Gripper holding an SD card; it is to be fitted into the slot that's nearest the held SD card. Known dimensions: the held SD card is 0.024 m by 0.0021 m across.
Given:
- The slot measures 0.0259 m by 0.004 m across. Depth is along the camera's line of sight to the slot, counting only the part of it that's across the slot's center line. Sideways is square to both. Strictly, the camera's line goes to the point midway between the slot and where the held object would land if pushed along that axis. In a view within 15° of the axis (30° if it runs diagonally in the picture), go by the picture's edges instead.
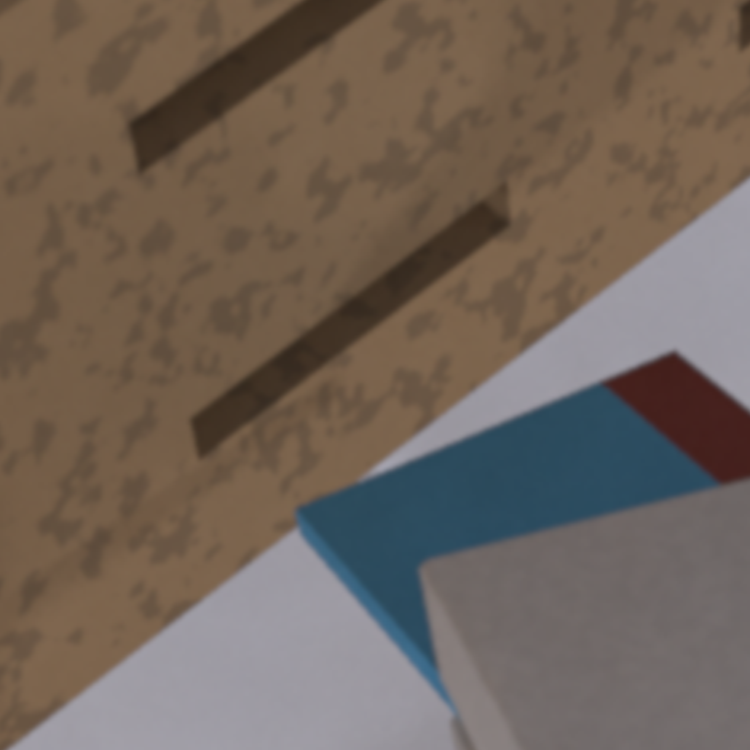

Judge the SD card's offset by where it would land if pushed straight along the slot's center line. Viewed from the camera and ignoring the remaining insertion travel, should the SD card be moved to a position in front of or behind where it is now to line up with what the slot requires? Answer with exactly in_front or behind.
in_front
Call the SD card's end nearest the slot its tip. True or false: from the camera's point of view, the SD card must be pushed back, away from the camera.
False
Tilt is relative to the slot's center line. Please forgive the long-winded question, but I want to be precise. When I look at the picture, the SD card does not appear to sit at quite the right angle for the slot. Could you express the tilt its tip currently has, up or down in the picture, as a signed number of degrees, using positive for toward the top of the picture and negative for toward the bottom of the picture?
+8°
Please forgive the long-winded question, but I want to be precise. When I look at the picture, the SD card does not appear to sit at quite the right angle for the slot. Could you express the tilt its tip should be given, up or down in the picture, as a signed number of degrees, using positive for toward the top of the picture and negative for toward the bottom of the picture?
-8°
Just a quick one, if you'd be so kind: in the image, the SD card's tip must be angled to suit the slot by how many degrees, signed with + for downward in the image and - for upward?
+8°
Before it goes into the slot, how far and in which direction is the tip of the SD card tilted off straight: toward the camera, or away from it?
16° away from the camera
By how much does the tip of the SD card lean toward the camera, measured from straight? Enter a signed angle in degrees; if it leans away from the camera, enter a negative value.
-16°
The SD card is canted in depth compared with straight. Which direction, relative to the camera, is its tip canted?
Away from the camera
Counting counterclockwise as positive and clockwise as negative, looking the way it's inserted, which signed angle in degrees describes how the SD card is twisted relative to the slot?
-3°
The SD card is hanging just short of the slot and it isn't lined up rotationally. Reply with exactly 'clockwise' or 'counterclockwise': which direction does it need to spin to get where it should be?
counterclockwise
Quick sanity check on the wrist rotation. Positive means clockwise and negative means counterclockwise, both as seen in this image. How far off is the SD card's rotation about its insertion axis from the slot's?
3°
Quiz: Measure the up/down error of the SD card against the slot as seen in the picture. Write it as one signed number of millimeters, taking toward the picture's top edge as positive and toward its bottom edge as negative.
-1.7 mm
